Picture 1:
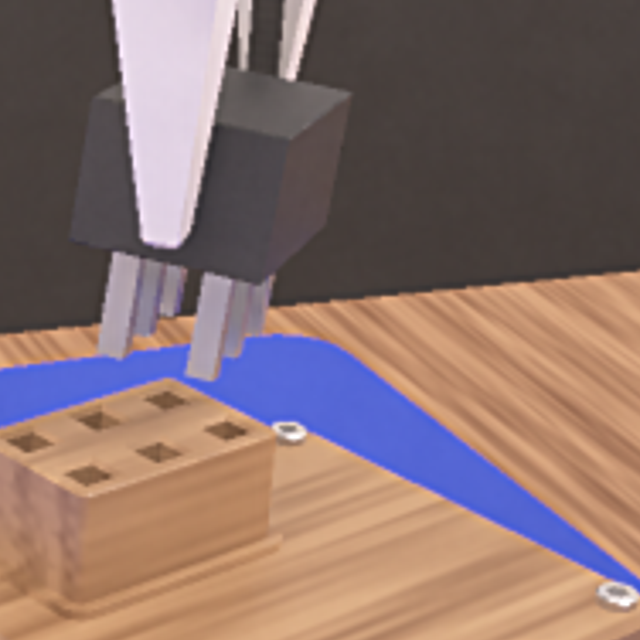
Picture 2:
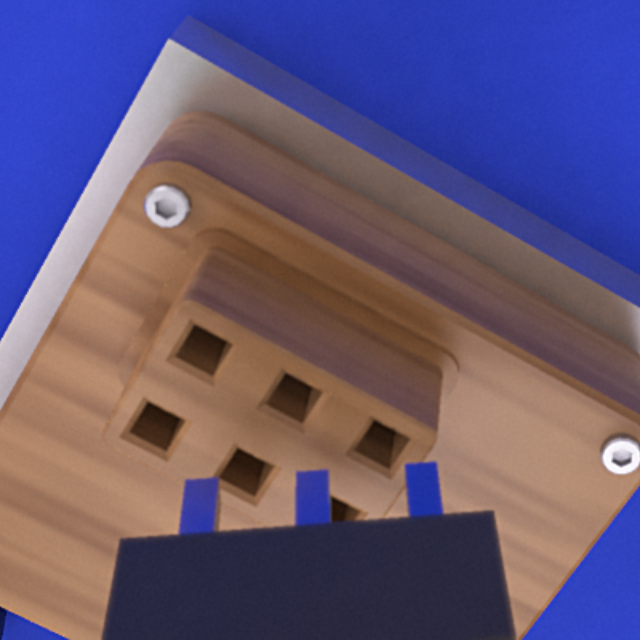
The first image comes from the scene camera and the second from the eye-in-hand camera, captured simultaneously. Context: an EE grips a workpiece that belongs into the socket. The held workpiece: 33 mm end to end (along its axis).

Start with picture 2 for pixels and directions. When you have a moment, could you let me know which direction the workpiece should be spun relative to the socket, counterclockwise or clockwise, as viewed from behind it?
Clockwise
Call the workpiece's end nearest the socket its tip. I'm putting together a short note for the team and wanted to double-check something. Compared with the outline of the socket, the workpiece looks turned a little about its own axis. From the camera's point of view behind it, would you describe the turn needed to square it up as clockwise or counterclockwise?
Clockwise
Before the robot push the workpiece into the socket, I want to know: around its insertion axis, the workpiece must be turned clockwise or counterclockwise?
Clockwise
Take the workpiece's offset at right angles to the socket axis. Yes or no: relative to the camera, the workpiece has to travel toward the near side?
Yes
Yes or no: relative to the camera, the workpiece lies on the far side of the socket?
Yes
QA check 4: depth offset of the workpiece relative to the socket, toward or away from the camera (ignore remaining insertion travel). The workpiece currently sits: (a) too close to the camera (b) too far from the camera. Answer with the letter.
b
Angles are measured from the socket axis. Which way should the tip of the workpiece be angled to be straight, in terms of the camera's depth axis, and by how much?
Away from the camera, 2°
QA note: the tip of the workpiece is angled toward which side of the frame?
Left
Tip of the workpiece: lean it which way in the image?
Right
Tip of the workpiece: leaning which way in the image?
Left
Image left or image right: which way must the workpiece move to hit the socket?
Image left
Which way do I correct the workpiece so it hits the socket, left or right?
left
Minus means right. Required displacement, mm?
8 mm
